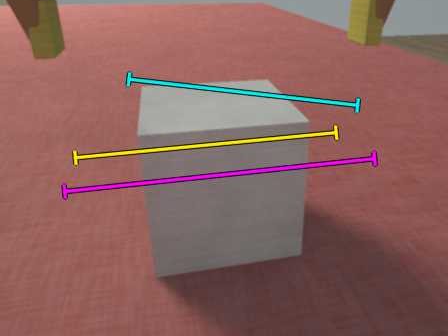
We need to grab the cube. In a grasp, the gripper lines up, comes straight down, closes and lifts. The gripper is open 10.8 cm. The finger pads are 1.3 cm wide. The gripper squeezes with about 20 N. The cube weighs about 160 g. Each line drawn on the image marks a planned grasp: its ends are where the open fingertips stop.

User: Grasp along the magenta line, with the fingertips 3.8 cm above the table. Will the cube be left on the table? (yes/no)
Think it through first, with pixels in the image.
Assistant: Open fingertips: (64, 191) and (374, 158)
Way in: clear.
The fingers overlap it by 1.8 cm from their tips.
Width at the pads: 5.5 cm
Once gripped, the pads press on it head-on.
Weight: about 160 g
Center of mass: (217, 166), 2.6 cm horizontally from the middle of where it's gripped
The pads can hold that.
Answer: no
